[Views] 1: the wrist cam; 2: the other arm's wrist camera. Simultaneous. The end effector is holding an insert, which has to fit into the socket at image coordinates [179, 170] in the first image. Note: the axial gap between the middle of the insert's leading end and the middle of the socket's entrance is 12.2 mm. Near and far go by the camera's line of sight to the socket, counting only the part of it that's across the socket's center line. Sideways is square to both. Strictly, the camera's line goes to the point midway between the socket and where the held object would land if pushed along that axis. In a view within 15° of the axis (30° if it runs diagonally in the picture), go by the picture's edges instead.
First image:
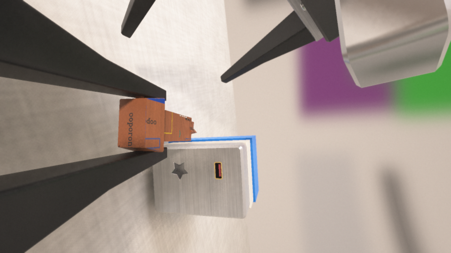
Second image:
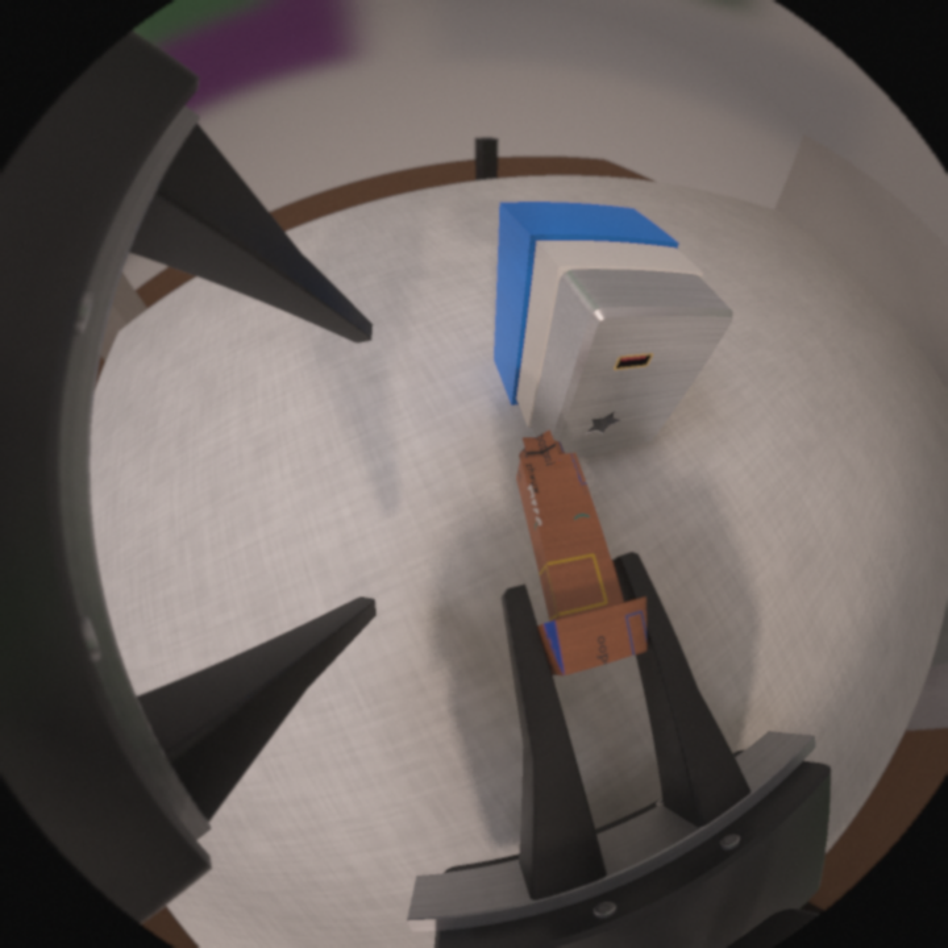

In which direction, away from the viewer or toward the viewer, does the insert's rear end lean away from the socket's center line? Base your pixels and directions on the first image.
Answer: toward
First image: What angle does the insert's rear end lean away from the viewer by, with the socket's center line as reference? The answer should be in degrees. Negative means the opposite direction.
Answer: -6
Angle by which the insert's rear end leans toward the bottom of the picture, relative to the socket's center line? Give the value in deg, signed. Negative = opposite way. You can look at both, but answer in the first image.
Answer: -3
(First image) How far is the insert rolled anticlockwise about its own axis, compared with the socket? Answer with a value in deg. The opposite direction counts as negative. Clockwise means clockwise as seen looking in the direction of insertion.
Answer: -3
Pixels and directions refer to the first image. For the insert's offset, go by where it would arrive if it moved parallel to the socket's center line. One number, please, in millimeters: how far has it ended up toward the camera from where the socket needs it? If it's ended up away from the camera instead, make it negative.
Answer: +25 mm
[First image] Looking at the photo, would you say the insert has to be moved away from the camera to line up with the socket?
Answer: Yes
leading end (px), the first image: (188, 129)
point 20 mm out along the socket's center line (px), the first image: (166, 176)
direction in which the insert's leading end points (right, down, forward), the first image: [0.19, 0.06, 0.98]
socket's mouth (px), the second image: (603, 423)
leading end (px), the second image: (538, 443)
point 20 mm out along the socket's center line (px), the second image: (624, 468)
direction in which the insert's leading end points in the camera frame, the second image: [-0.15, -0.84, 0.51]
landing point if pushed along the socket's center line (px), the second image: (526, 412)
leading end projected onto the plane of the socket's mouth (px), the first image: (195, 129)
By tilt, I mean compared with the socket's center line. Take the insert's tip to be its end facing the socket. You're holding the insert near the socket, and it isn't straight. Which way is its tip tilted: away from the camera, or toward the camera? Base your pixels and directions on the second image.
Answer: away
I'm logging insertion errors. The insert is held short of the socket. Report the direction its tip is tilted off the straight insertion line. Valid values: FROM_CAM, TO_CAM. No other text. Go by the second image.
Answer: FROM_CAM
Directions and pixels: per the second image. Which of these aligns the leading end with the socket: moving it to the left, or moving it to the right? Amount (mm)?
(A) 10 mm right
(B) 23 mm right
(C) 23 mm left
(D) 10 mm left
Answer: B
